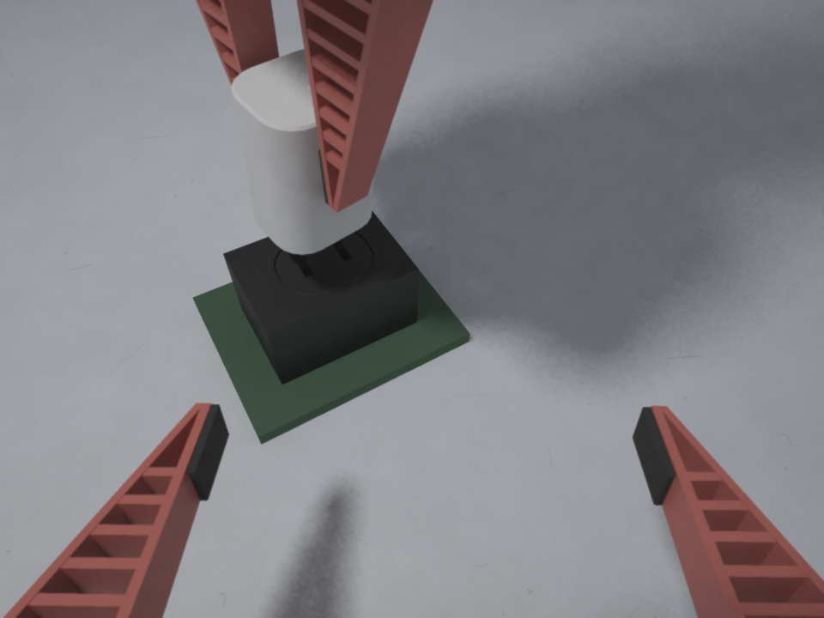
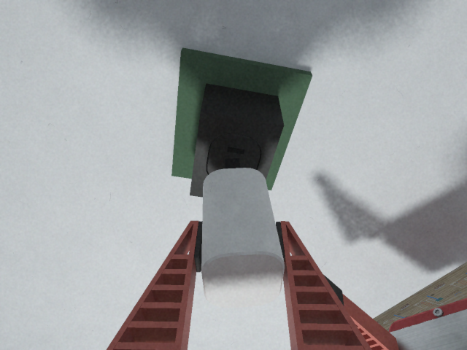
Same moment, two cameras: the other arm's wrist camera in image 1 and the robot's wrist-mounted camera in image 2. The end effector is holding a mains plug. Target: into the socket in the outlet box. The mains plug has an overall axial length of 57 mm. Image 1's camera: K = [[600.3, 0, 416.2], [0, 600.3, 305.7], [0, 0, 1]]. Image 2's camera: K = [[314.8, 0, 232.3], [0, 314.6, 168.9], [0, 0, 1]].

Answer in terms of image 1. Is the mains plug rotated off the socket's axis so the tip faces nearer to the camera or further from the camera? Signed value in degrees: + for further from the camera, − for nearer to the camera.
3.3
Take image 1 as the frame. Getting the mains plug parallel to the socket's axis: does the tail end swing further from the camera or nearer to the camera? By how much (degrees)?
3.3° further
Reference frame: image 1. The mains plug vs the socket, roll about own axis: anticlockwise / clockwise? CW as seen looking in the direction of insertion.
Anticlockwise
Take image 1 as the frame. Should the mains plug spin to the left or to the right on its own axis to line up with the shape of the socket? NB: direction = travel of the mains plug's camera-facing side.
Left
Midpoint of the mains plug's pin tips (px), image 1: (316, 253)
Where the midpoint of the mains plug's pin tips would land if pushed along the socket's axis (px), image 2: (232, 165)
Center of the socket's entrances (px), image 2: (233, 161)
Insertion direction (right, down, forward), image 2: [0.02, -0.64, 0.77]
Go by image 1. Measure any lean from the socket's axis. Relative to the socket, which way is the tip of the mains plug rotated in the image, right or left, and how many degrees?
Left, 3.6 degrees
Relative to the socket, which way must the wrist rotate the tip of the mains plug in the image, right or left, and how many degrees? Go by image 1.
Right, 3.6 degrees
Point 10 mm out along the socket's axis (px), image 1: (320, 236)
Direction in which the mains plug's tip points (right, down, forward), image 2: [-0.06, -0.61, 0.79]
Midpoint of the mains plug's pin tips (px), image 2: (232, 170)
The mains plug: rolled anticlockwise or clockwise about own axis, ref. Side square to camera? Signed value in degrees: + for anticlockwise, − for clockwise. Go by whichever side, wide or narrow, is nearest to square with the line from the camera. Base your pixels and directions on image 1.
33.3
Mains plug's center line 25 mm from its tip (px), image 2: (236, 210)
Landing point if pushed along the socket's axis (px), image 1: (317, 262)
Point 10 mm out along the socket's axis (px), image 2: (232, 175)
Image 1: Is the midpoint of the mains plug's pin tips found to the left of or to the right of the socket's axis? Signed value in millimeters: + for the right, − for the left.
-2.0
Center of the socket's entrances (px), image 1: (324, 259)
